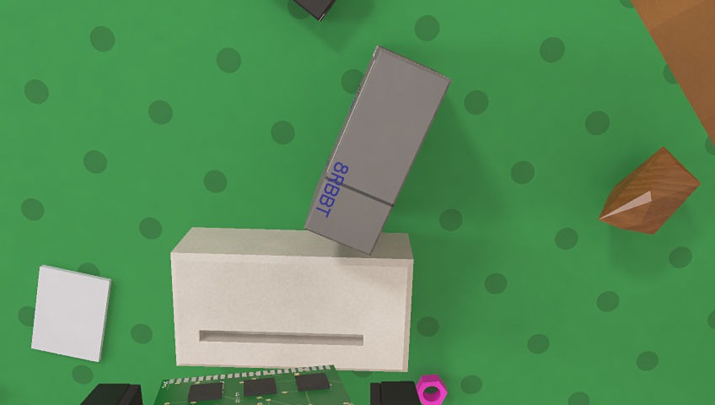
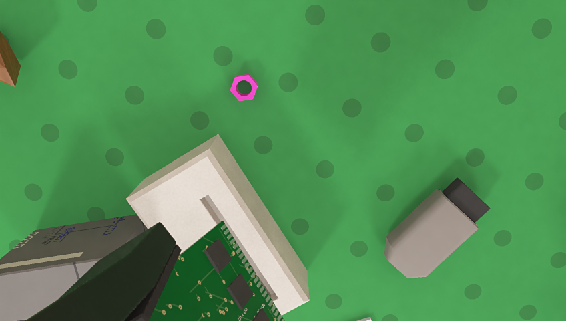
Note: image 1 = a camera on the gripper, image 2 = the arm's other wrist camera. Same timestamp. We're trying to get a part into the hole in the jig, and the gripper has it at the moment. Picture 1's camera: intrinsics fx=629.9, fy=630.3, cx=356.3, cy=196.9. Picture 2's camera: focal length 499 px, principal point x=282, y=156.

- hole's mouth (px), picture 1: x=281, y=338
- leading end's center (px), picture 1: x=250, y=374
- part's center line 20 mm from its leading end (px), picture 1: x=251, y=398
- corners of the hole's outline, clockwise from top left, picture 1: x=199, y=330, x=363, y=335, x=363, y=346, x=199, y=341
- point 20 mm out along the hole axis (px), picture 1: x=272, y=372
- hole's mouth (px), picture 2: x=240, y=250
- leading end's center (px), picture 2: x=256, y=278
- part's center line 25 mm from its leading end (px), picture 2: x=229, y=313
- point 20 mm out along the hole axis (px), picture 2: x=235, y=275
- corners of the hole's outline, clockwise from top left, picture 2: x=199, y=199, x=208, y=194, x=278, y=298, x=270, y=302
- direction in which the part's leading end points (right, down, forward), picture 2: [0.30, -0.21, 0.93]
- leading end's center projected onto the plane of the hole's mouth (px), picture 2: x=259, y=259
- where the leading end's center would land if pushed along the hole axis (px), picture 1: x=258, y=349
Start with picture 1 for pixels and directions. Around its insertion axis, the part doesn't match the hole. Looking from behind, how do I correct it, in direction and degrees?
Clockwise by 2°
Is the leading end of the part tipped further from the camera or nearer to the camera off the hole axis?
further
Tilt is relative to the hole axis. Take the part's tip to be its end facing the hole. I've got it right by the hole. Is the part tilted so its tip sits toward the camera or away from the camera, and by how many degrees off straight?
Tip away from the camera, 16°
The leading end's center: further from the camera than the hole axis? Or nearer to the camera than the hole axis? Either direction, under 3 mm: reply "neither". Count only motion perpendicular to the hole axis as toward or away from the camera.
further
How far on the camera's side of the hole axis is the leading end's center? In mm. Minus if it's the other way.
-5.8
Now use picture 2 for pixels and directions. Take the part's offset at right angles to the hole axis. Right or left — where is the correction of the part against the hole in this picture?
Left
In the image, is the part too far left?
No
